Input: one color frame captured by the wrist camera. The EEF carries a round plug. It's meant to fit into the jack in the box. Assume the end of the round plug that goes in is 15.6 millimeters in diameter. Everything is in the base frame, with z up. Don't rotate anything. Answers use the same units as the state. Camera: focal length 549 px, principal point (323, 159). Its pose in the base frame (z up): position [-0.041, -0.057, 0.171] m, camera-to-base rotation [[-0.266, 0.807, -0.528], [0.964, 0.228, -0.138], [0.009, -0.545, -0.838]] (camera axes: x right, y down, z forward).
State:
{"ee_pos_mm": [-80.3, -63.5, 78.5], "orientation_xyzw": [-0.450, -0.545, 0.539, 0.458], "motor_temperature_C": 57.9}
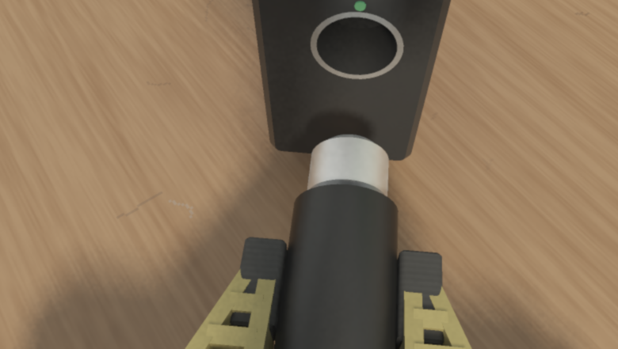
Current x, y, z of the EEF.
[-80.3, -63.5, 78.5]
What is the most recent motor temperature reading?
57.9 C
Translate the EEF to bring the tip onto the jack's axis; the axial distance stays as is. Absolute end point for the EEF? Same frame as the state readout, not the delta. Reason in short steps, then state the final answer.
Now at [-80.3, -63.5, 78.5]
Move by [0.1, -0.5, 12.7]
x: -80.3 + 0.1 = -80.2
y: -63.5 - 0.5 = -64.0
z: 78.5 + 12.7 = 91.2
Answer: [-80.2, -64.0, 91.2]
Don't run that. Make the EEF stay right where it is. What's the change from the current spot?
[0.0, 0.0, 0.0]
